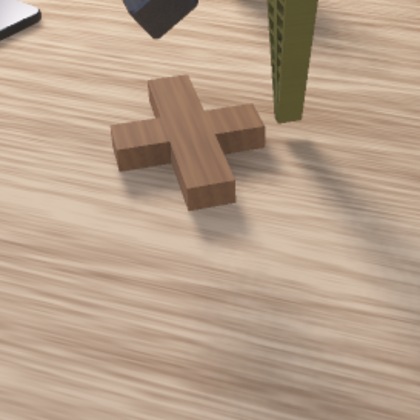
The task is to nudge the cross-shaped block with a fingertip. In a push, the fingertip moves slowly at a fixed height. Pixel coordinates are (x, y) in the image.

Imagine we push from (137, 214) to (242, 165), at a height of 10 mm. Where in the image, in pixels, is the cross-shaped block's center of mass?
(188, 136)

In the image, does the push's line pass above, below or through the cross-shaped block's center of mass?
Below it

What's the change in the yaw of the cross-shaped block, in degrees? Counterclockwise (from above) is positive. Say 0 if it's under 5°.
35
